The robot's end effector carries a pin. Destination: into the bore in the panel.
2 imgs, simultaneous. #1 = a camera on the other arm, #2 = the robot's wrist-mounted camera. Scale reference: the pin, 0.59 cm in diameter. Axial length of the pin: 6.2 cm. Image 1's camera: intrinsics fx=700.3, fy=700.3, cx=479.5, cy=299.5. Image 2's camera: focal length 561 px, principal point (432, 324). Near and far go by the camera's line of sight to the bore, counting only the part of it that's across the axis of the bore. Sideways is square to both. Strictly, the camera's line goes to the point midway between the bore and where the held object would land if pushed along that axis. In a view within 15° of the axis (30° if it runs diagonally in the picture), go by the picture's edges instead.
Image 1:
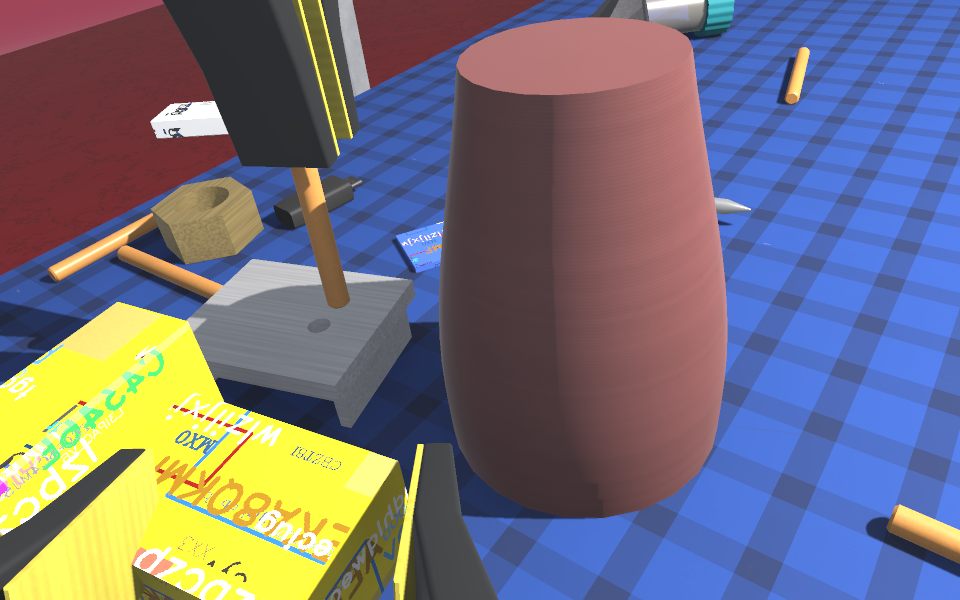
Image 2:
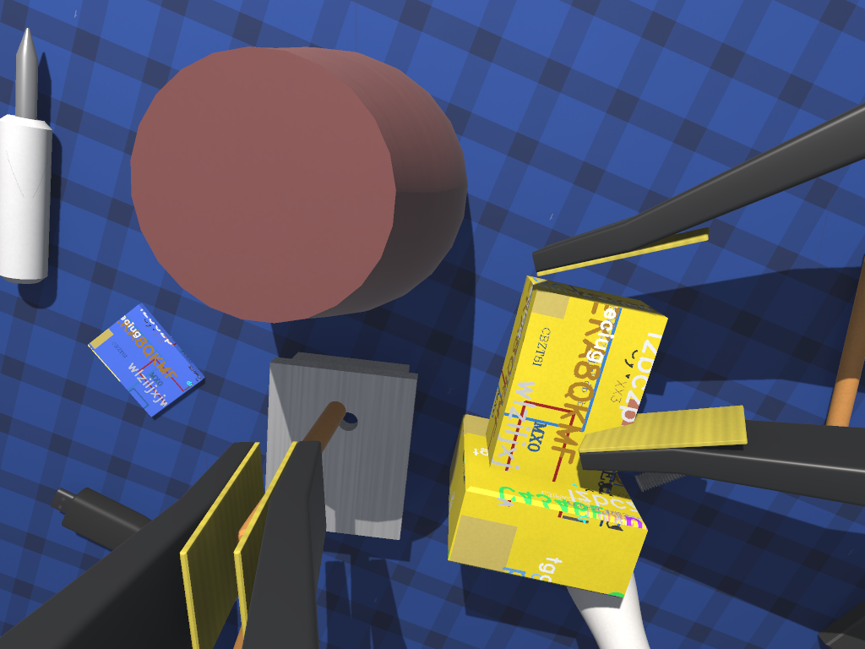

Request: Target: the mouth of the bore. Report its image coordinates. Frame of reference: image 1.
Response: (319, 325)
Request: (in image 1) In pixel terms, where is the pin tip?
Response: (339, 303)
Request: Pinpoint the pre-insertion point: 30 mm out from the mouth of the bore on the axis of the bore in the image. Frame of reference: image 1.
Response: (289, 229)
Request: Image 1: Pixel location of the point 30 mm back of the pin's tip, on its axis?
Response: (311, 198)
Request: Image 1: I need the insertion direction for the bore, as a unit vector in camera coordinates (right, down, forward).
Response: [0.11, 0.80, 0.59]
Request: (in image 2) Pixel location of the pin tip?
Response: (336, 409)
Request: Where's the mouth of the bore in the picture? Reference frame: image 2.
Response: (348, 421)
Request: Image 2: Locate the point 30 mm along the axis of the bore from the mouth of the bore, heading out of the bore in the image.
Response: (326, 470)
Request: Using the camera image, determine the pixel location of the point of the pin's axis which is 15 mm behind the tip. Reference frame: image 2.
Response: (321, 432)
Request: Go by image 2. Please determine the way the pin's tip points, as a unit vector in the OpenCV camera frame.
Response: [0.11, -0.27, 0.96]
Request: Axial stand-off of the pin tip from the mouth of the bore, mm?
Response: 6.5 mm
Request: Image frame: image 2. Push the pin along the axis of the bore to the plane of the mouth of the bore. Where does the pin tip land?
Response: (341, 401)
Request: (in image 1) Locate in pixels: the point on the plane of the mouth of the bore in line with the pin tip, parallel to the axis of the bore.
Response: (344, 322)
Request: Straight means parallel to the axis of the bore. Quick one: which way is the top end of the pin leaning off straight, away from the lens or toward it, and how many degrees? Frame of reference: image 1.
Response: Away from the lens, 4°
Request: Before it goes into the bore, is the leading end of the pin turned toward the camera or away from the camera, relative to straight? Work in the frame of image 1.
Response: toward
